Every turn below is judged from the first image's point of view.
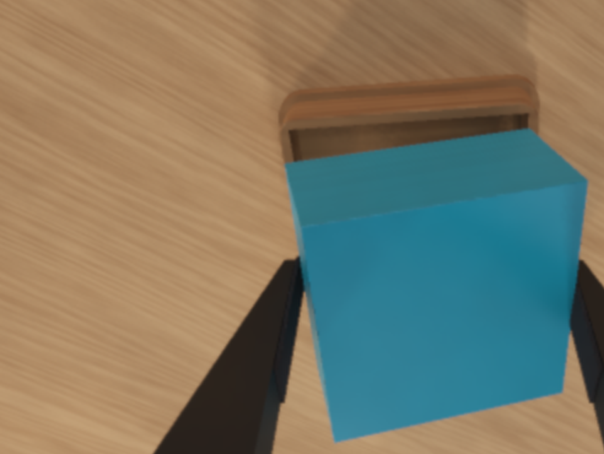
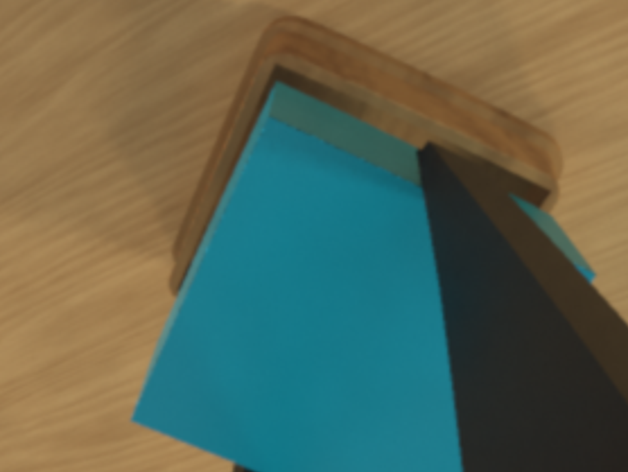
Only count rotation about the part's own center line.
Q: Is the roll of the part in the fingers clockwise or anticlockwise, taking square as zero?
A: anticlockwise
